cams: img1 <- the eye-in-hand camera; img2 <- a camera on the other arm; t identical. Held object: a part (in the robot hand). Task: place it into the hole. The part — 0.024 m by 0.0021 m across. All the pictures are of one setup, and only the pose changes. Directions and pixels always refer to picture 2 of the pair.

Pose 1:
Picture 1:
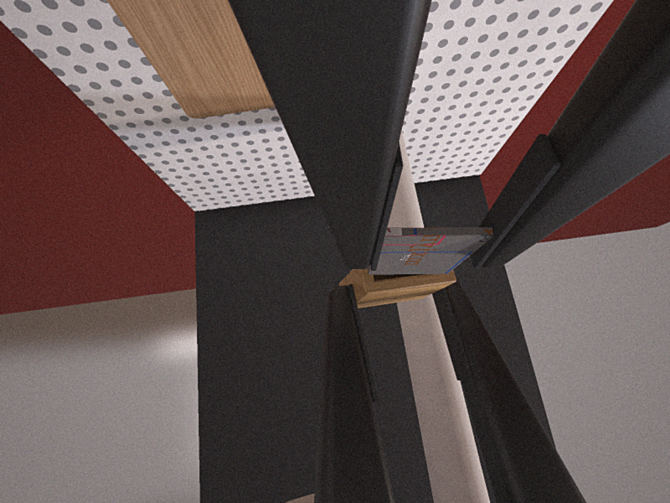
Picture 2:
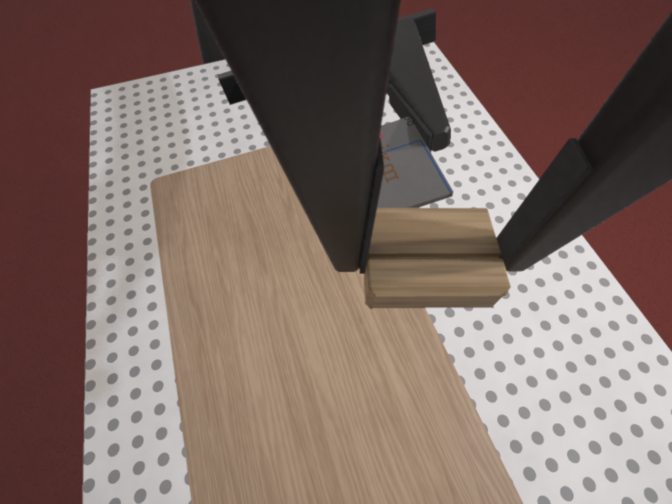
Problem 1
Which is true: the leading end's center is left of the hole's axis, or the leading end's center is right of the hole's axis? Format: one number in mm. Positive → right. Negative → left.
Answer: -2.2
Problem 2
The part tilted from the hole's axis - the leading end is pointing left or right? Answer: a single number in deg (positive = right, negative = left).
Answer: 14
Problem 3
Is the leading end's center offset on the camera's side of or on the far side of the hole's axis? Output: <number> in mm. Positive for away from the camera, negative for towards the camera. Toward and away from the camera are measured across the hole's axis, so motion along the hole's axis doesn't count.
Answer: -1.2
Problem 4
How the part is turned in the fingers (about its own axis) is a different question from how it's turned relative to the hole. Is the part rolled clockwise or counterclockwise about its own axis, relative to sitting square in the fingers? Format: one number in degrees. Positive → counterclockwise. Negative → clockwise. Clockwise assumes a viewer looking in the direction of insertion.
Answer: -1
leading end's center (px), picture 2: [411, 208]
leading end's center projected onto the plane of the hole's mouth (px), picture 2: [412, 217]

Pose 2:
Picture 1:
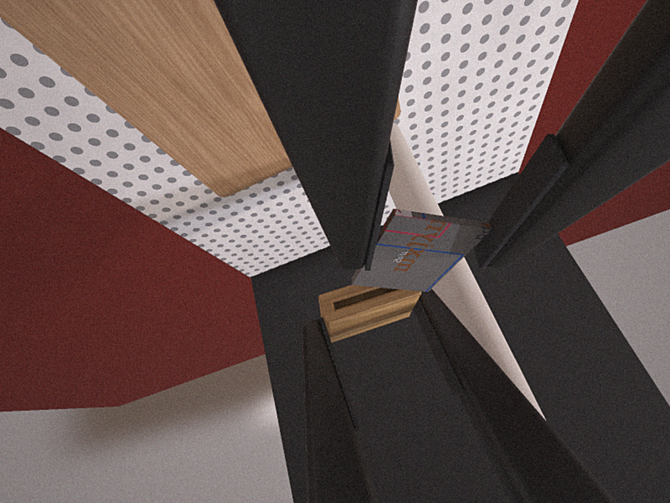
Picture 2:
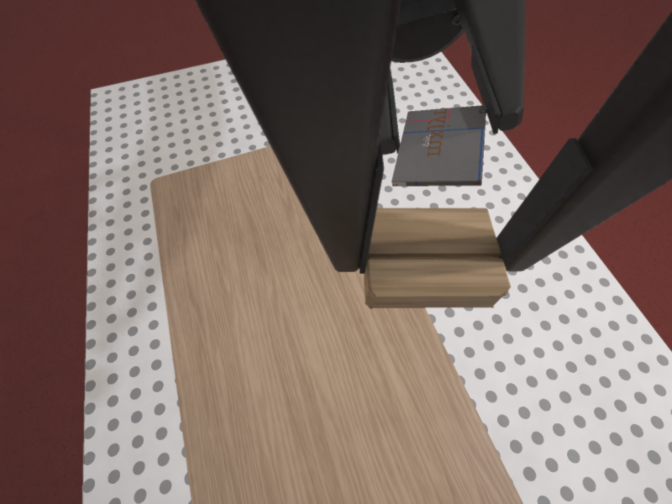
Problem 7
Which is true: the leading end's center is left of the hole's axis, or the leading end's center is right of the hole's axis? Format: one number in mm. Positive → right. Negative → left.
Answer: 5.1
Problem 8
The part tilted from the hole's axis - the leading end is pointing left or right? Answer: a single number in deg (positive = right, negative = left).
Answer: -15
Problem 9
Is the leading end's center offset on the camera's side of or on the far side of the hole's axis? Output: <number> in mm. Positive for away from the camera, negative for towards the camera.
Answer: -1.2
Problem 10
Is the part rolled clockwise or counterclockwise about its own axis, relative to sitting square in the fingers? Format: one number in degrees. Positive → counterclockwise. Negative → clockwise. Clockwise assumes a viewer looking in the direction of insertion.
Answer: 0
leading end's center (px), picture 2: [434, 184]
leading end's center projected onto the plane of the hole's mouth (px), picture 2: [440, 212]

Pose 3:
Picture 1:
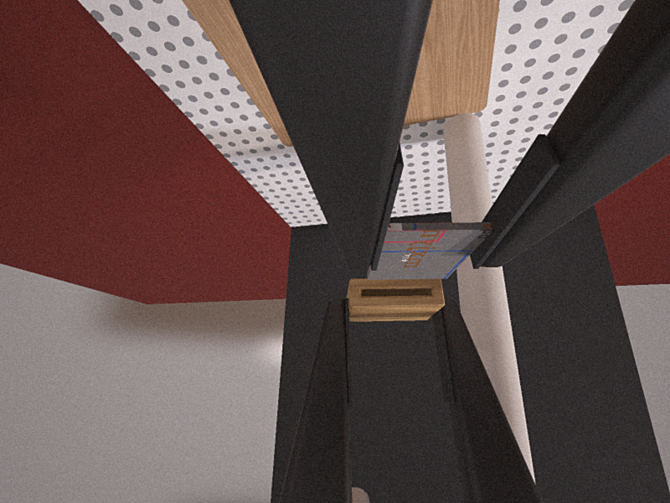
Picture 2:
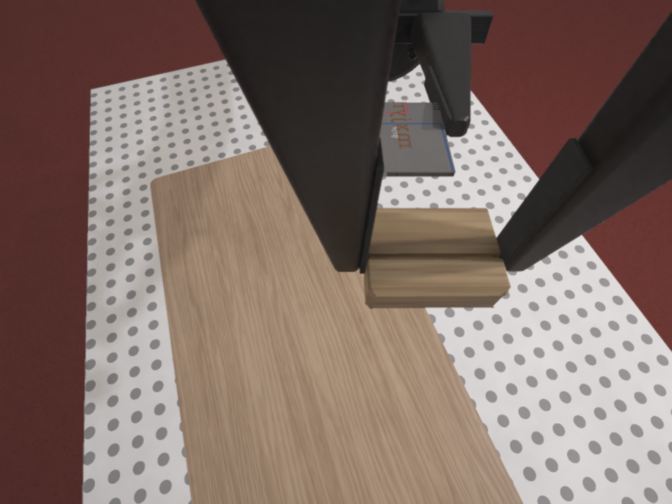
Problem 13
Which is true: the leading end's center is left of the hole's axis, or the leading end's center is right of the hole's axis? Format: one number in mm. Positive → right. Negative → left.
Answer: 0.0
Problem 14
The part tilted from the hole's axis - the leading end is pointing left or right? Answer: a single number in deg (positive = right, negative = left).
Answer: 0
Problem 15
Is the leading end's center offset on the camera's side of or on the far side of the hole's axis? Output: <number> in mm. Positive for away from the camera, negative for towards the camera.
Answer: 0.0
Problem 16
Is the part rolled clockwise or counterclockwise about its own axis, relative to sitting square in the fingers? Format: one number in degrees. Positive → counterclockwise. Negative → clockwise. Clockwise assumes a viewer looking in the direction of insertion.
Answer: 0
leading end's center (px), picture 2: [413, 174]
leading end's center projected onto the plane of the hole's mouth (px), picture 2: [421, 218]

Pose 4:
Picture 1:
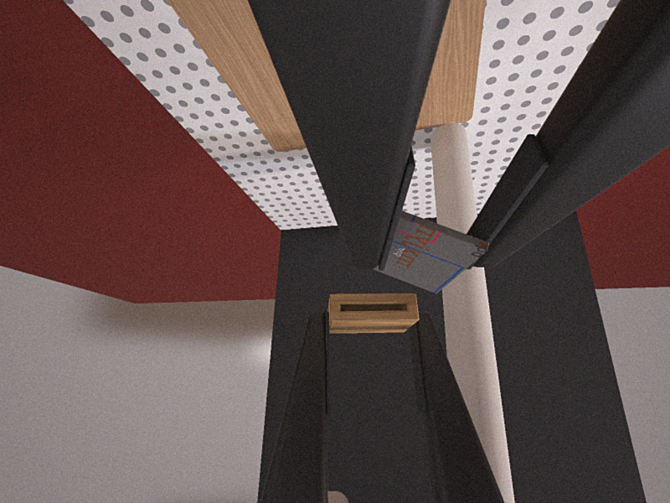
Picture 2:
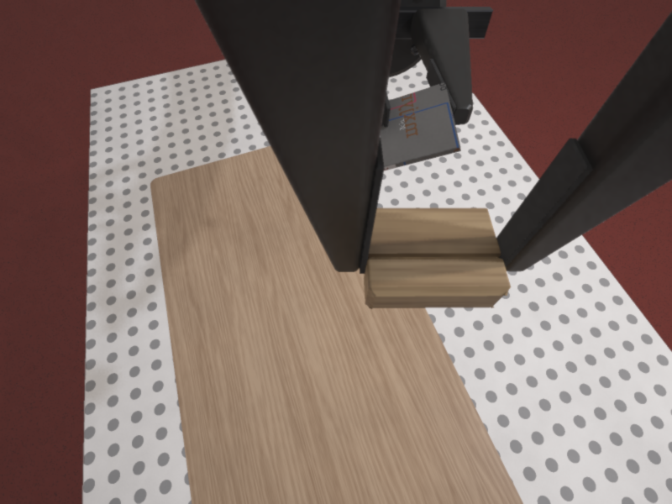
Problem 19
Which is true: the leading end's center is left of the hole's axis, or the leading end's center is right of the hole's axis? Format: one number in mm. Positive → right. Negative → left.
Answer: 2.7
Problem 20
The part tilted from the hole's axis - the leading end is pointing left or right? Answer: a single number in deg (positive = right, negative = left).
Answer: -2
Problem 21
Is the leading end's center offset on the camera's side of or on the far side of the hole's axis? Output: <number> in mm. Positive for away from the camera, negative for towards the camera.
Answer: 4.0
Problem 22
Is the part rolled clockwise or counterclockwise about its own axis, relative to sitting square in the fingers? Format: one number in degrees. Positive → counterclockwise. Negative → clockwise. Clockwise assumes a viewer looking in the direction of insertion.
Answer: -22
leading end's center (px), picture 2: [420, 159]
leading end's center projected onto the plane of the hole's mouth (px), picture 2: [433, 225]
